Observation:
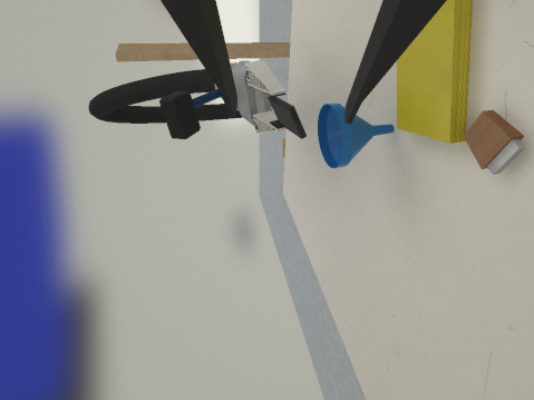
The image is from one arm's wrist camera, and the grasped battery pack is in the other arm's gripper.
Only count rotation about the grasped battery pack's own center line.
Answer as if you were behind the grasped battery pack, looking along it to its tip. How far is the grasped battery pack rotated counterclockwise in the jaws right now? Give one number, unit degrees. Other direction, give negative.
-16.9
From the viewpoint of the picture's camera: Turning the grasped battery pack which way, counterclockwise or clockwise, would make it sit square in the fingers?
Clockwise
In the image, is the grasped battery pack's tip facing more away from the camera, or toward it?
Toward
